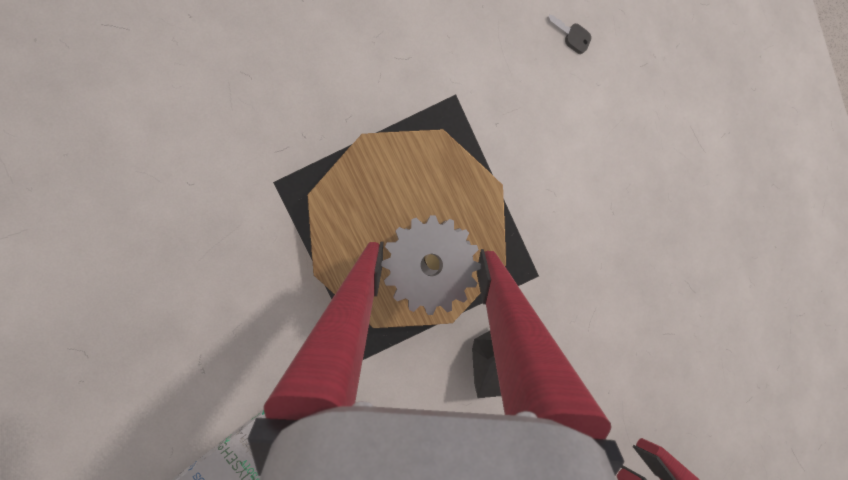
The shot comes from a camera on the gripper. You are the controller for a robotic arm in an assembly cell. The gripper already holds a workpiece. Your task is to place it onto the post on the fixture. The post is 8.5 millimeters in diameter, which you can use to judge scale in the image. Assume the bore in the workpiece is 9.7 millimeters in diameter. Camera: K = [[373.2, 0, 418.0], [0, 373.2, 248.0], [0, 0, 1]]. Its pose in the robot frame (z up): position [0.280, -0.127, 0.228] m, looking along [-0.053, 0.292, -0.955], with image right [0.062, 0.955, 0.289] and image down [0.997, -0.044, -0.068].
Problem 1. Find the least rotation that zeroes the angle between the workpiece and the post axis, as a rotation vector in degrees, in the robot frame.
[3, 5, 1]
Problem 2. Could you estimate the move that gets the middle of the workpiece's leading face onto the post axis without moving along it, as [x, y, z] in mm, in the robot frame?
[-0.3, 3.2, 1.0]
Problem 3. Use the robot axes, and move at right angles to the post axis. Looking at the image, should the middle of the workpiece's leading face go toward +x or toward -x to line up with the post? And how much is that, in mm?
0.3 mm -x
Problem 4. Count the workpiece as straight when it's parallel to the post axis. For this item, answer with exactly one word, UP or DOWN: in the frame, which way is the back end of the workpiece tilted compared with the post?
UP
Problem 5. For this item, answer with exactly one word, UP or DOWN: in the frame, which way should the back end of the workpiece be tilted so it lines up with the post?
DOWN
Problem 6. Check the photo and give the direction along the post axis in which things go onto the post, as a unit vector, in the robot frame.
[-0.12, 0.27, -0.95]
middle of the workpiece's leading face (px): (429, 264)
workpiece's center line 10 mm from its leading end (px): (431, 264)
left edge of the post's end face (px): (426, 261)
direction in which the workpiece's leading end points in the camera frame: [-0.07, 0.03, 1.00]
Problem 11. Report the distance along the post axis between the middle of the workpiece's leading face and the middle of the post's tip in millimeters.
Hard to tell from nearly end-on: probably 0 to 13 mm. A side view would help.
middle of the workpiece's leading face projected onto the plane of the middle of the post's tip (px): (428, 262)
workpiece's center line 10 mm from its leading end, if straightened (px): (430, 267)
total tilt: 6 deg
